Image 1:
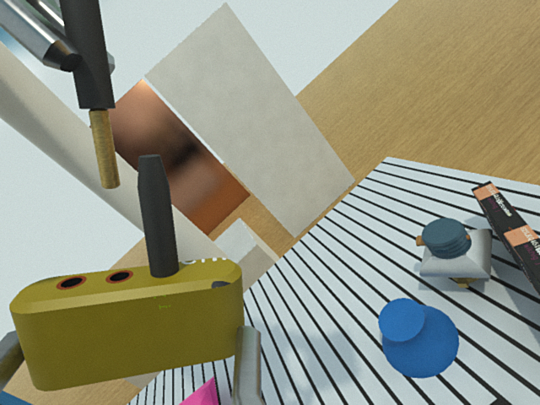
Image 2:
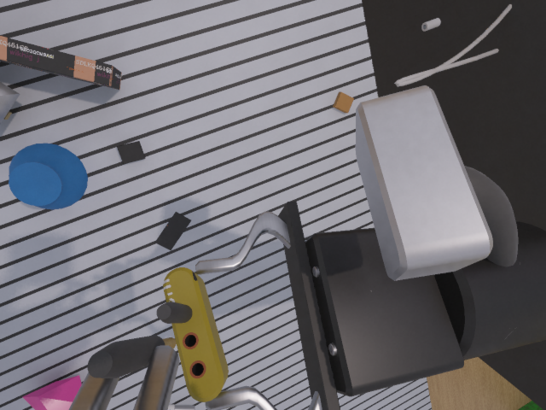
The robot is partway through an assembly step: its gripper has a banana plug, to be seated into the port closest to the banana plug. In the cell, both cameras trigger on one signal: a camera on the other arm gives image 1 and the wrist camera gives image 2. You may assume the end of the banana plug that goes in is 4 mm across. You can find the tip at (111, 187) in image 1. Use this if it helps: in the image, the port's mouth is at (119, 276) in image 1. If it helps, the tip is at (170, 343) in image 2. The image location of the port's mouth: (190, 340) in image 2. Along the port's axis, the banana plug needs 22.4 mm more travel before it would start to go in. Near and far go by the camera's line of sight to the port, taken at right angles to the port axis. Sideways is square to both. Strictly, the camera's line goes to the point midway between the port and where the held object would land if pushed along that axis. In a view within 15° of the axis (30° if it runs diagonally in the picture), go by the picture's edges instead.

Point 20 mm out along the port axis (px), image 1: (105, 200)
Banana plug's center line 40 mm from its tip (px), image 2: (117, 359)
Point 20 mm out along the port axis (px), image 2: (179, 344)
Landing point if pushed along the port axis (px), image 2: (184, 339)
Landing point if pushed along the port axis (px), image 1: (126, 272)
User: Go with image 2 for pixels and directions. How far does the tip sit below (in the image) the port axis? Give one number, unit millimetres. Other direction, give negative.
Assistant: 0
